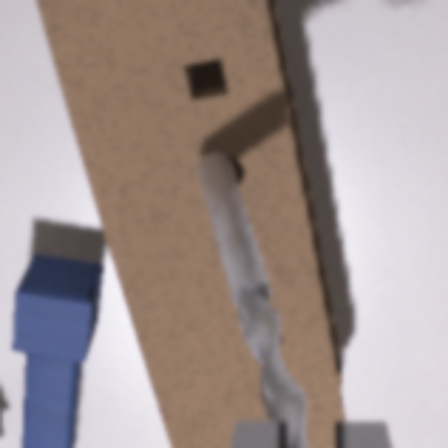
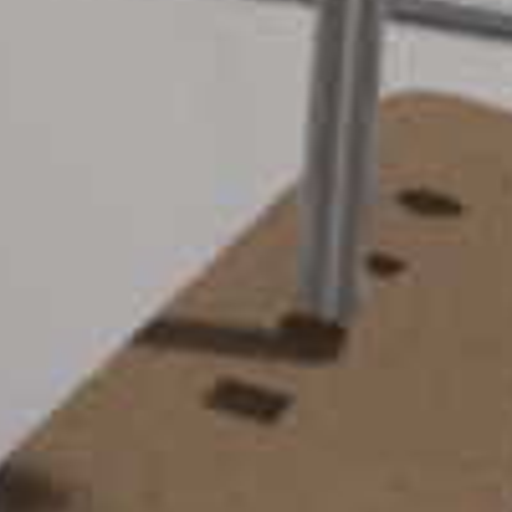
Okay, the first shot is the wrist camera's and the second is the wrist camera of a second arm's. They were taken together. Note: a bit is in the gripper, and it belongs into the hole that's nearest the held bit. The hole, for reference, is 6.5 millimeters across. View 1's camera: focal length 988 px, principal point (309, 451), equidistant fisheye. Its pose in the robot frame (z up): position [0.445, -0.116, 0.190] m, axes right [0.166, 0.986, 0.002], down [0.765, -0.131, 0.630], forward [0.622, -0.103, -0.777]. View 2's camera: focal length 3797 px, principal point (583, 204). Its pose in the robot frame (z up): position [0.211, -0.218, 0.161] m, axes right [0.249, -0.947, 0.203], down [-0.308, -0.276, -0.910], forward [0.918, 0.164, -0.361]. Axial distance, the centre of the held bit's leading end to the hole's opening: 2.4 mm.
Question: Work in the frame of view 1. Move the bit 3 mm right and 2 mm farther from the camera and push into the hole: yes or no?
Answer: No. Tilt the bit's back end 17° left and 13° closer to the camera, pivoting on its leading end. Then make that move, and slide it straight in.
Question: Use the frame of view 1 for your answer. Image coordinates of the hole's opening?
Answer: (227, 172)
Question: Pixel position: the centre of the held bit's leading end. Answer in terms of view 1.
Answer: (213, 164)
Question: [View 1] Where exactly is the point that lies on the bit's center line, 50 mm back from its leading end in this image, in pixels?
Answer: (276, 376)
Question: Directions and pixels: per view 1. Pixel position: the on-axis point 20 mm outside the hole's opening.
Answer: (218, 220)
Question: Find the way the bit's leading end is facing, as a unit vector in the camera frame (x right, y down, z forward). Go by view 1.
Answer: [-0.25, -0.80, 0.55]
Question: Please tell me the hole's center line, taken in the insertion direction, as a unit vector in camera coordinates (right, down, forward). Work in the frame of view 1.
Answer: [0.00, -0.63, 0.78]
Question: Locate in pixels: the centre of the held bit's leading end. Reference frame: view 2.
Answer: (326, 321)
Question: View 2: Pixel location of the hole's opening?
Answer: (313, 328)
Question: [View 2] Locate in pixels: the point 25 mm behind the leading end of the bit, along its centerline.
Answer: (348, 38)
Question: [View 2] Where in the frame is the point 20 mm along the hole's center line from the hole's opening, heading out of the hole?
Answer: (354, 122)
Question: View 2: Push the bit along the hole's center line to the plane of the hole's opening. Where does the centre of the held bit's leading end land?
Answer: (321, 345)
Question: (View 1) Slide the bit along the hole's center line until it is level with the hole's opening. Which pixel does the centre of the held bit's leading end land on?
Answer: (214, 159)
